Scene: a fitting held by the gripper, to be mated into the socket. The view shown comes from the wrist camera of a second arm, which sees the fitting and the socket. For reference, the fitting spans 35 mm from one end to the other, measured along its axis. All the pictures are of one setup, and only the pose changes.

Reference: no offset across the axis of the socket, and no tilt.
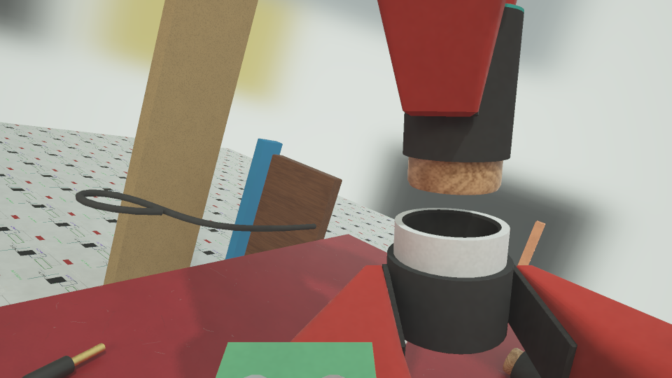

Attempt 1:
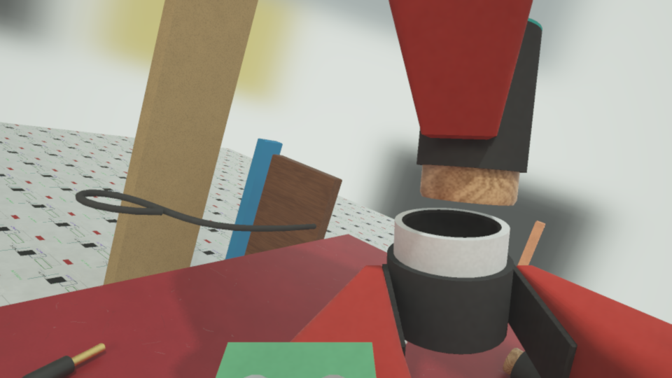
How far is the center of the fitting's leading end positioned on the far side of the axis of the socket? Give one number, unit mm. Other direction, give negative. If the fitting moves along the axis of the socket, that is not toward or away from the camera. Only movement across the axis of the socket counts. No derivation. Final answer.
-2.3
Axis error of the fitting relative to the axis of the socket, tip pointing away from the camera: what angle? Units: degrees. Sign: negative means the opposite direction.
-10
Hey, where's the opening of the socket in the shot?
(450, 222)
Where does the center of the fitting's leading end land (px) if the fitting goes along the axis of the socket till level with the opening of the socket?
(464, 226)

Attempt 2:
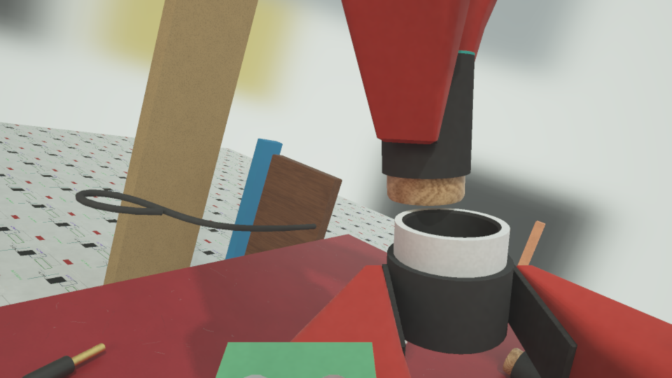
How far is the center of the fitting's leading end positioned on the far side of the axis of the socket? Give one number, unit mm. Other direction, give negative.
14.3
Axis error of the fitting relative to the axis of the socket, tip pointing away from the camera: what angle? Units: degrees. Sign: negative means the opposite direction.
0
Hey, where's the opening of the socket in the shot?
(450, 222)
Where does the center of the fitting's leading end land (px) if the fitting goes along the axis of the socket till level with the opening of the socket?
(424, 204)

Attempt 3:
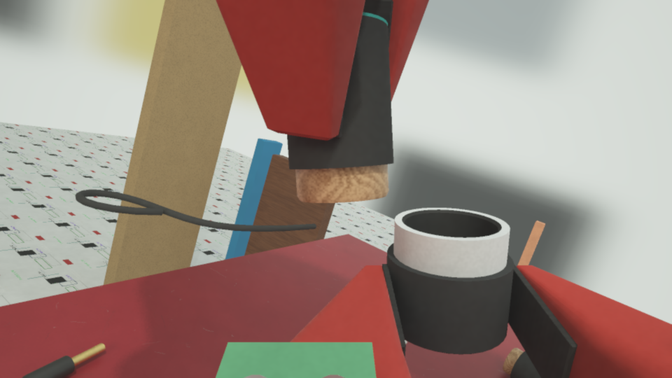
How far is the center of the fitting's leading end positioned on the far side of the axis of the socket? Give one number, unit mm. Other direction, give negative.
-6.1
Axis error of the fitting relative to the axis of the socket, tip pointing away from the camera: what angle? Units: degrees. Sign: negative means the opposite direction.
-6
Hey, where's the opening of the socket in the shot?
(450, 222)
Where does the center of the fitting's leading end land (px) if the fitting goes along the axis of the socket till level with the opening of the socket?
(342, 224)

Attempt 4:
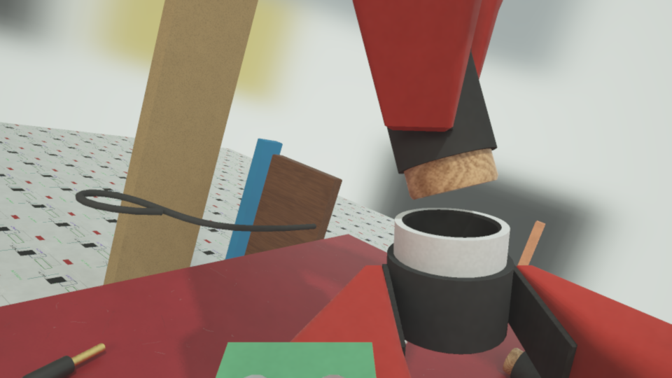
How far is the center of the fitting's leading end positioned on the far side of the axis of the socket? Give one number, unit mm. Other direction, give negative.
2.3
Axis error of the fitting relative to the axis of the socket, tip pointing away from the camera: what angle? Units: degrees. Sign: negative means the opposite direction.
-13
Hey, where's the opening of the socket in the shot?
(450, 222)
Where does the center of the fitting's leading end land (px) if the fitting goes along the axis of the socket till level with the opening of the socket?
(451, 219)

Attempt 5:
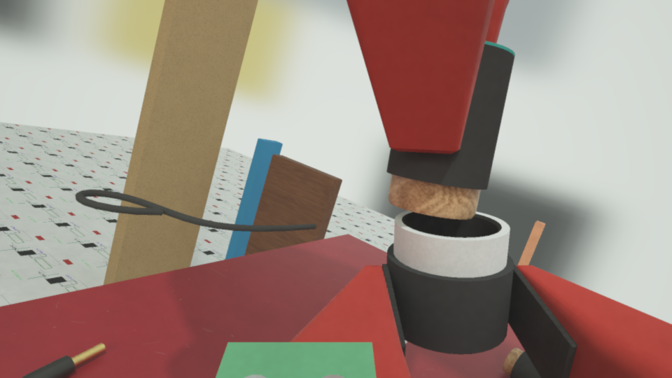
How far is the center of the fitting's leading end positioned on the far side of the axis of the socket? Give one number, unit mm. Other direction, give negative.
0.8
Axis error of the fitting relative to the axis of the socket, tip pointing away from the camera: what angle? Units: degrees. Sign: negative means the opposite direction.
-6
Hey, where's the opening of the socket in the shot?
(450, 222)
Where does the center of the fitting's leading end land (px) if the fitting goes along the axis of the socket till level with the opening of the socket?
(429, 219)

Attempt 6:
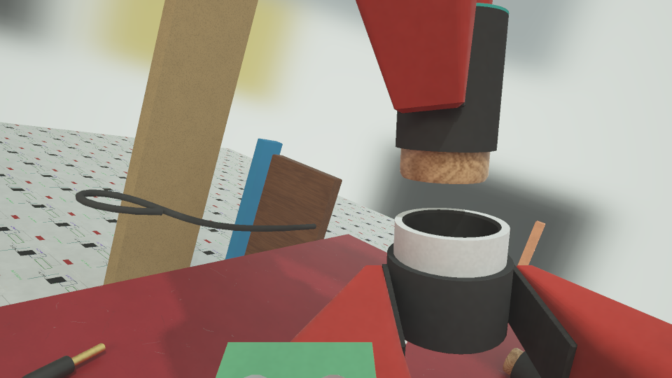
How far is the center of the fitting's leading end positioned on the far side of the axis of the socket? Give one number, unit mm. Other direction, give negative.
4.3
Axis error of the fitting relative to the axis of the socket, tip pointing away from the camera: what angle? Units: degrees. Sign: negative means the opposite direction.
-2
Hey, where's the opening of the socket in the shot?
(450, 222)
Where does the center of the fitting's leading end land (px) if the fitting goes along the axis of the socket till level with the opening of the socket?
(440, 216)

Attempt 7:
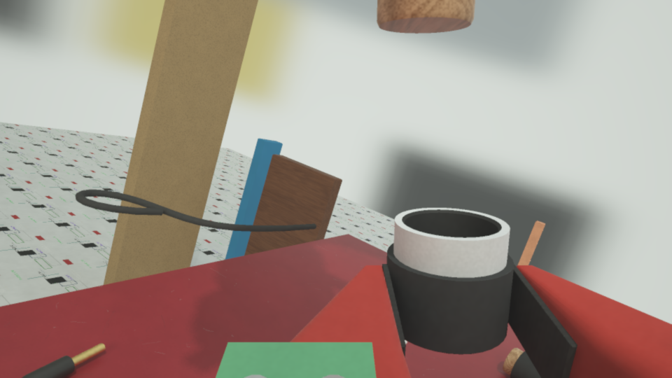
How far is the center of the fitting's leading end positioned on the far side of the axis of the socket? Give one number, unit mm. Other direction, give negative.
0.5
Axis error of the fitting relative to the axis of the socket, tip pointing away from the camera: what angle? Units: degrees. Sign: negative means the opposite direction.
0
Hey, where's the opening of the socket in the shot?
(450, 222)
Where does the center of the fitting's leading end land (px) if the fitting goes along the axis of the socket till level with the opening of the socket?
(415, 218)
